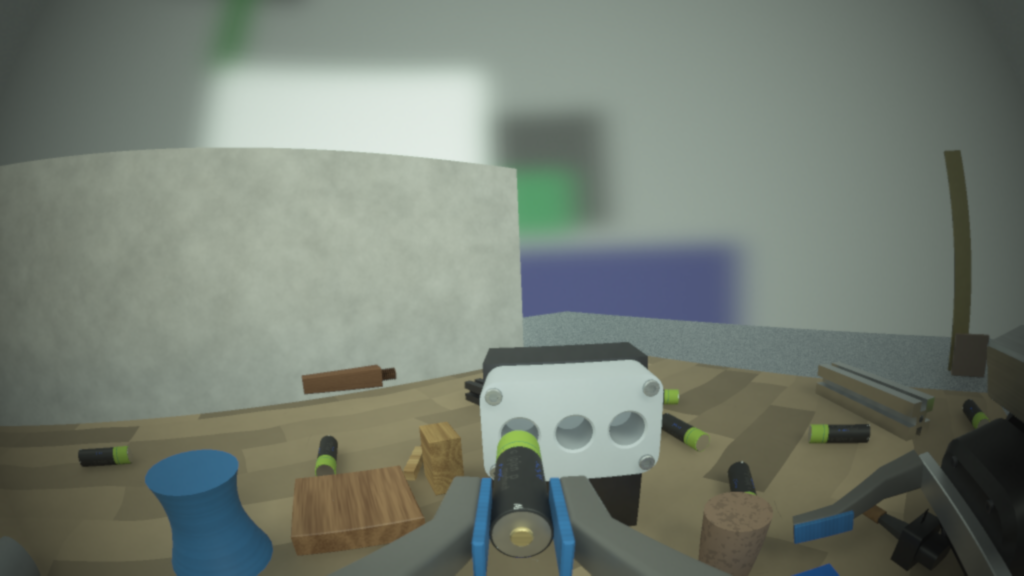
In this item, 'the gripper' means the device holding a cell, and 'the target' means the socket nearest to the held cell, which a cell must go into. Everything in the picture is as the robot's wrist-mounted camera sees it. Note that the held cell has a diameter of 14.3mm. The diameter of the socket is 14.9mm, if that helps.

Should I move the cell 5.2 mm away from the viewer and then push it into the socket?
No. Tilt the cell's rear end 3° away from the viewer, pivoting on its tip. Then make that move, and guide it straight in.

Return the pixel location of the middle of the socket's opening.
x=519, y=436

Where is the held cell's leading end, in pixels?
x=518, y=449

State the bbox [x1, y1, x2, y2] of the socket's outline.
[500, 419, 538, 453]

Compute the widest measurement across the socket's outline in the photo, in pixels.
38 px

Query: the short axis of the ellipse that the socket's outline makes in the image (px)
34 px

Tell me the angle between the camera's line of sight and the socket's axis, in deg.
24°

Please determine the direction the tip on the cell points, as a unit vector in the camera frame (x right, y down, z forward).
[0.00, 0.00, 1.00]

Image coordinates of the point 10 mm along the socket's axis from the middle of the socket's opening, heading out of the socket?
x=519, y=447

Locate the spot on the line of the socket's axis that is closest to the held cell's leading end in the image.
x=518, y=463

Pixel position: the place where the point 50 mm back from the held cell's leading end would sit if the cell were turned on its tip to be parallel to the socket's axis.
x=514, y=543

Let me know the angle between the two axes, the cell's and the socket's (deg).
3°
